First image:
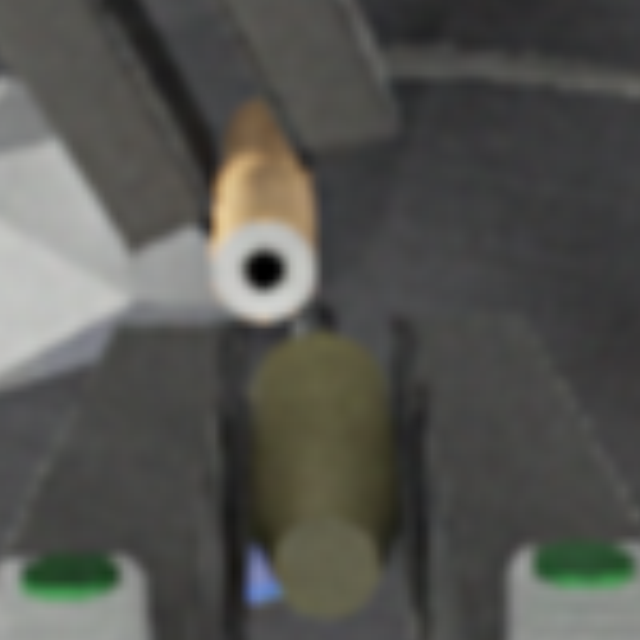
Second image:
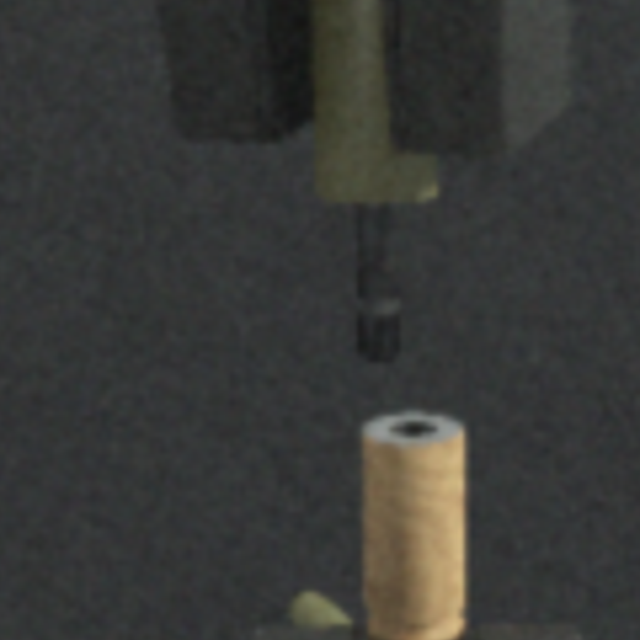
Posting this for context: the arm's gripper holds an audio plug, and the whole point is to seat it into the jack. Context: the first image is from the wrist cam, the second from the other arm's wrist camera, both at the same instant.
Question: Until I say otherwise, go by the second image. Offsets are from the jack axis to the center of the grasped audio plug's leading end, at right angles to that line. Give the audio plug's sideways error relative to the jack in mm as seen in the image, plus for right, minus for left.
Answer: -2.7 mm
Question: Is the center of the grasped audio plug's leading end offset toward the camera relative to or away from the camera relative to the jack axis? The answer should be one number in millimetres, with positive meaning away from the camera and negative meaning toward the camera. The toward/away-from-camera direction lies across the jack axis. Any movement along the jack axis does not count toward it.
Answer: +4.0
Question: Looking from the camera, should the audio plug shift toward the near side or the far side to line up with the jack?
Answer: Near side
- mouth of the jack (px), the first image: [264, 270]
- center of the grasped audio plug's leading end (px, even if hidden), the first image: [317, 323]
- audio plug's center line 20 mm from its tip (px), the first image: [321, 437]
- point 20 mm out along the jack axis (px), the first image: [261, 374]
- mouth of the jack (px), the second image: [413, 429]
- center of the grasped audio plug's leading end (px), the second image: [379, 358]
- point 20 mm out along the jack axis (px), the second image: [410, 186]
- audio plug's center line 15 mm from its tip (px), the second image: [376, 180]
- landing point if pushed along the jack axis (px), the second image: [380, 415]
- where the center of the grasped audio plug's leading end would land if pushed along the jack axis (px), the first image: [316, 299]
